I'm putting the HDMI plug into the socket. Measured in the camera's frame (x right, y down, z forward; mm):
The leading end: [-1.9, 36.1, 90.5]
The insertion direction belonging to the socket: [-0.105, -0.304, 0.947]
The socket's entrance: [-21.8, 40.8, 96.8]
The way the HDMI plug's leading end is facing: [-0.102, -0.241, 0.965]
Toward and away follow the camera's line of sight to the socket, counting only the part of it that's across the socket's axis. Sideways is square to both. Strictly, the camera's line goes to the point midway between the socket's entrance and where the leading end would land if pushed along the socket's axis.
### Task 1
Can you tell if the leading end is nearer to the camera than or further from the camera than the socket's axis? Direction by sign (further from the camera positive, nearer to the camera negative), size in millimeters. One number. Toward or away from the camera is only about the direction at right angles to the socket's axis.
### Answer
-7.5
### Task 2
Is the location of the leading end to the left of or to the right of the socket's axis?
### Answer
Right
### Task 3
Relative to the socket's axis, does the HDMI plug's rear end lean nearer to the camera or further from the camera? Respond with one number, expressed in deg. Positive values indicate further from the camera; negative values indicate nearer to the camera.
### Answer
-4
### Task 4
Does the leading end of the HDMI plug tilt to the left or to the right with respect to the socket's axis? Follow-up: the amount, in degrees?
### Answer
0°
